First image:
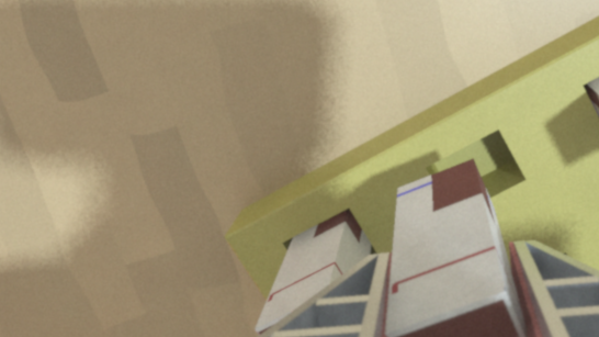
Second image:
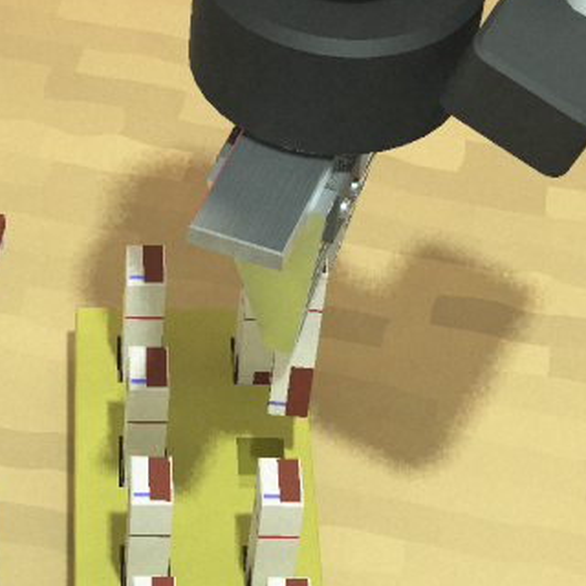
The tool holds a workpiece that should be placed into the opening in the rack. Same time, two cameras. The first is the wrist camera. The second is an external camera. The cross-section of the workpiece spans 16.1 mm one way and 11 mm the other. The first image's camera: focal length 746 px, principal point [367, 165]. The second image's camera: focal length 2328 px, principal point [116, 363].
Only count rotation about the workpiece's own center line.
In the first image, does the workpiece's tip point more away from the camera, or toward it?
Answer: away

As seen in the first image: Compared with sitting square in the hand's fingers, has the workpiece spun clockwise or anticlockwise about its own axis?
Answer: anticlockwise
